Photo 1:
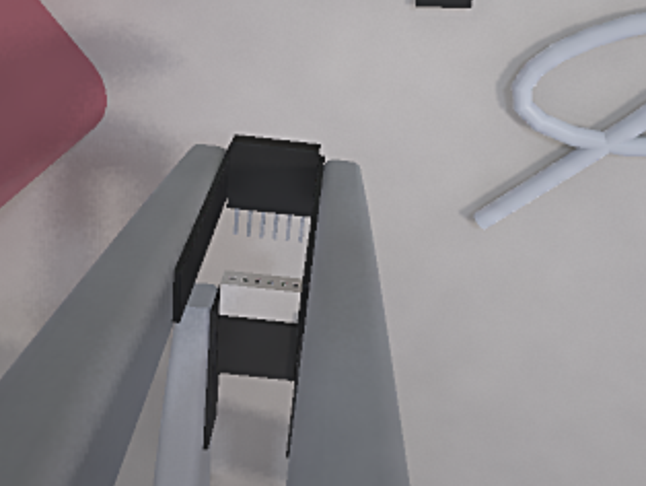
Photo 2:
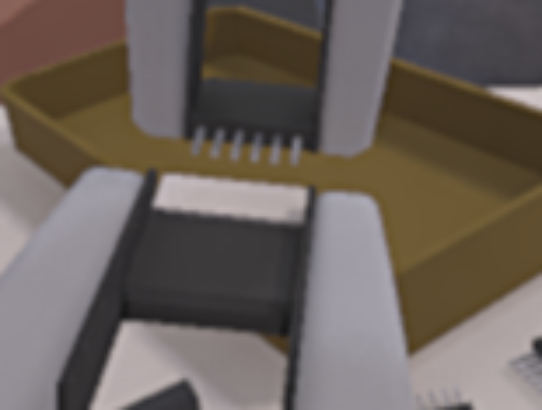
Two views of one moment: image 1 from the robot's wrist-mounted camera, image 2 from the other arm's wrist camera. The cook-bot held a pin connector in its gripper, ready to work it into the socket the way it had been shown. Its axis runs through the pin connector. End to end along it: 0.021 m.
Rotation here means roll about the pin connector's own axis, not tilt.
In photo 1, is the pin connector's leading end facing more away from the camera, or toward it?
Away

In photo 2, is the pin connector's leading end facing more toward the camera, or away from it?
Toward
